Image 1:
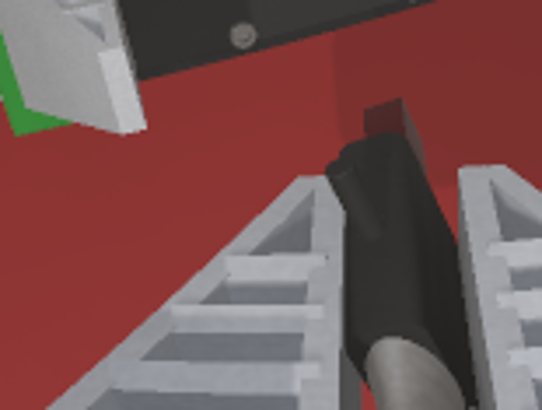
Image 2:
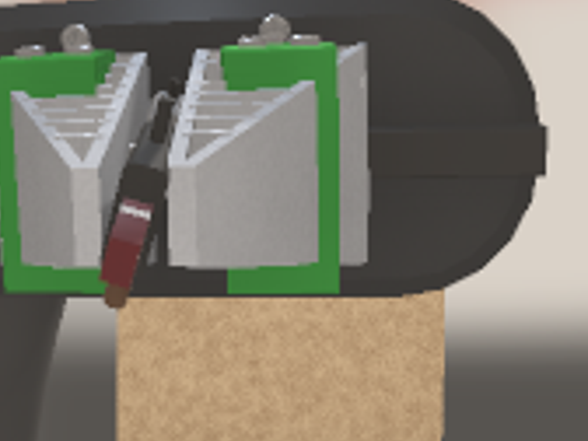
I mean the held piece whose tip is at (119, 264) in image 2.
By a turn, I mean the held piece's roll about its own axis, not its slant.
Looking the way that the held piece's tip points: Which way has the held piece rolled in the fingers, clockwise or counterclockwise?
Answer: counterclockwise
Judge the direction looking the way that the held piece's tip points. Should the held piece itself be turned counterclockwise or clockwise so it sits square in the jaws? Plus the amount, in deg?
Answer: 18° clockwise
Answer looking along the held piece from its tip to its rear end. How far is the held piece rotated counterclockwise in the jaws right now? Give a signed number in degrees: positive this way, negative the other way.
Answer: -18
